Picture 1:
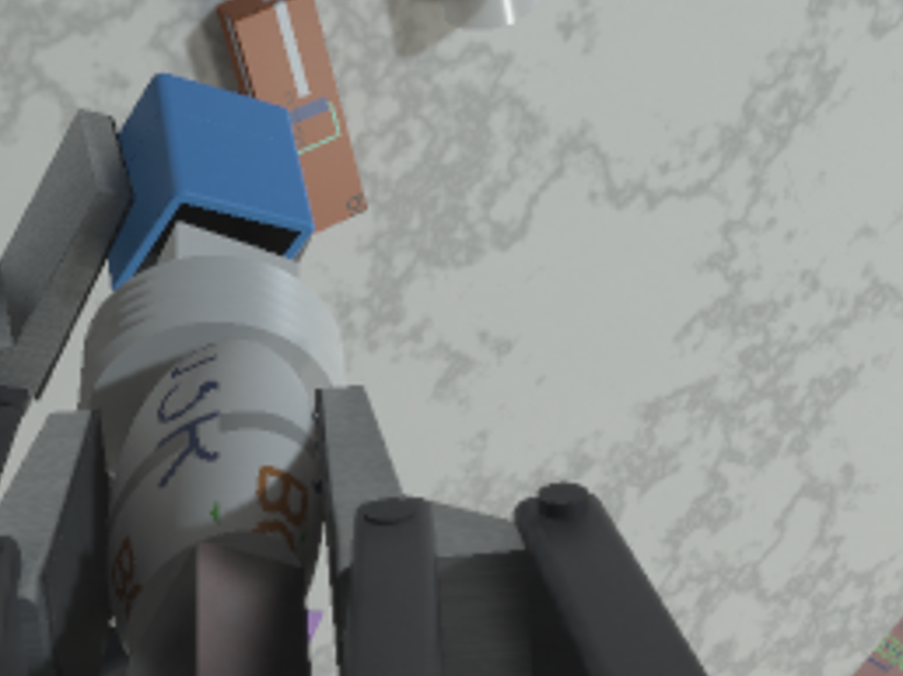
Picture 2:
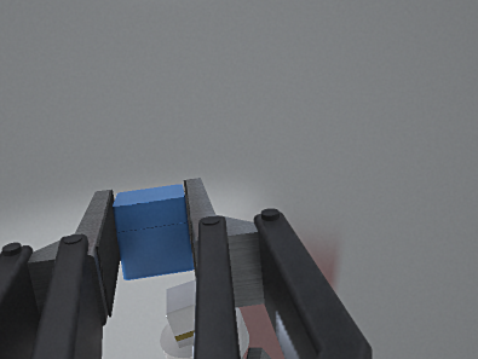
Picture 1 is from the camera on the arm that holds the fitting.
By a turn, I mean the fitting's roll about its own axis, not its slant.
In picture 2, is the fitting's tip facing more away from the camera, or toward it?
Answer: Toward
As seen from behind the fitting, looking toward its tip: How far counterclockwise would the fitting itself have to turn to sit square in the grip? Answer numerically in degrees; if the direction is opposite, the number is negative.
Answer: 28
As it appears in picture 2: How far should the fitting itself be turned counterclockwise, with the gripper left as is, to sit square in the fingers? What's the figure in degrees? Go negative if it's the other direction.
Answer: -28
